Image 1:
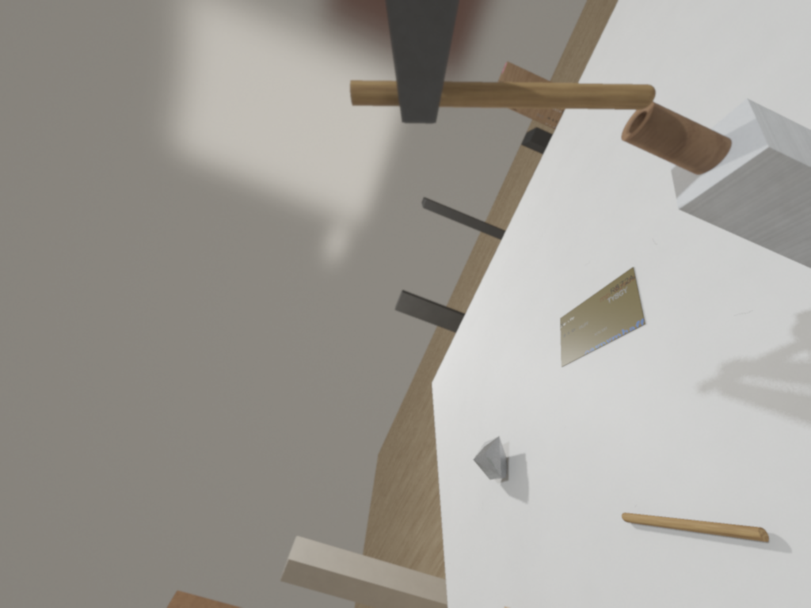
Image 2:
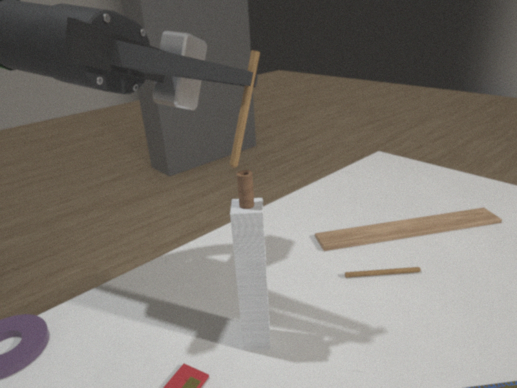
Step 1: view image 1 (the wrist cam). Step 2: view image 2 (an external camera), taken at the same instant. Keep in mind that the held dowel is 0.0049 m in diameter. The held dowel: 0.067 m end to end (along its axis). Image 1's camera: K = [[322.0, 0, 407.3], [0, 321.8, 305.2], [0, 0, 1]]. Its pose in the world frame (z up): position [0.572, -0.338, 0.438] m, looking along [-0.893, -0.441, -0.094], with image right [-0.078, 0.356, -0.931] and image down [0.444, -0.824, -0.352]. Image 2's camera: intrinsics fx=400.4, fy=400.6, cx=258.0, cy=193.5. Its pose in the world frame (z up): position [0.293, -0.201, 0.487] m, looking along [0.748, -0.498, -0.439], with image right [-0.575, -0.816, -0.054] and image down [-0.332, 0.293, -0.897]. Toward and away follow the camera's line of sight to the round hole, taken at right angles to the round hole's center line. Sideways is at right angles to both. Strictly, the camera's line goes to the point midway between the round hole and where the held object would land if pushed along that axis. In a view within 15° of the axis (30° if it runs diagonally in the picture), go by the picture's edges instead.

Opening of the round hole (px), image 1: (636, 121)
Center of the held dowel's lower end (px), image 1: (653, 97)
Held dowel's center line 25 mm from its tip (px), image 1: (539, 95)
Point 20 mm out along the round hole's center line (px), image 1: (563, 87)
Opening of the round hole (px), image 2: (244, 173)
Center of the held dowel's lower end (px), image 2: (233, 167)
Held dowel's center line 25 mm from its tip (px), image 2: (241, 125)
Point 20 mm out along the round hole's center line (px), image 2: (241, 140)
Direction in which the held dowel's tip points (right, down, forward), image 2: [-0.20, 0.96, 0.21]
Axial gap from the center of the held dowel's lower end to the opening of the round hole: 2.5 mm
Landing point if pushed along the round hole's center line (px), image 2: (233, 171)
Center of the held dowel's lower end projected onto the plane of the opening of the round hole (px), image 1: (663, 102)
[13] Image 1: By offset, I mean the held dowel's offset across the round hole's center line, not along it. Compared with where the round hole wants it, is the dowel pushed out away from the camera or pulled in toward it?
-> Pulled in
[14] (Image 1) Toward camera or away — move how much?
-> 5.1 mm away from the camera.
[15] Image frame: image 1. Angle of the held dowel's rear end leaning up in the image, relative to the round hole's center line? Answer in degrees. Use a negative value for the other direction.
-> -18.6
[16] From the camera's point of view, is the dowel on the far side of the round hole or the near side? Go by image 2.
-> The far side
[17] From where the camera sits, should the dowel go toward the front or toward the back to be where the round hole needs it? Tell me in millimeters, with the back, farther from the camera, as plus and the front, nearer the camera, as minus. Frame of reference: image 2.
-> -3.5 mm
